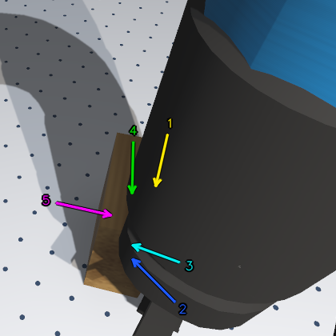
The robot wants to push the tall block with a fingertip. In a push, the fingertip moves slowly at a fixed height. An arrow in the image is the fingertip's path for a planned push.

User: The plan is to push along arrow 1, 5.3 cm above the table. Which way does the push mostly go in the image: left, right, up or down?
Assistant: down

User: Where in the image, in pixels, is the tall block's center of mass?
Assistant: (127, 219)

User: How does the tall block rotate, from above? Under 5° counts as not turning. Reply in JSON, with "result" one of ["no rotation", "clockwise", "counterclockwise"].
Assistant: {"result": "clockwise"}
